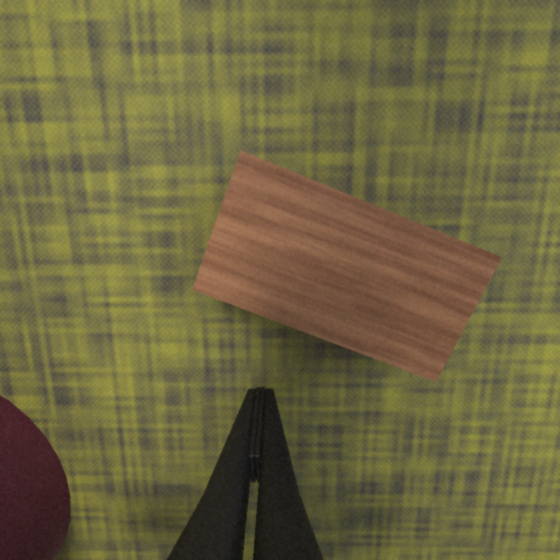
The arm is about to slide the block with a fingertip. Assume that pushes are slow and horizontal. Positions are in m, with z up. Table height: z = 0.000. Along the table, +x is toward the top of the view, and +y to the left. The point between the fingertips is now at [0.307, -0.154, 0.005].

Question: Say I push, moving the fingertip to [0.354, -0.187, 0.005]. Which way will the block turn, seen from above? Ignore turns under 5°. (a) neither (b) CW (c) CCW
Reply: c
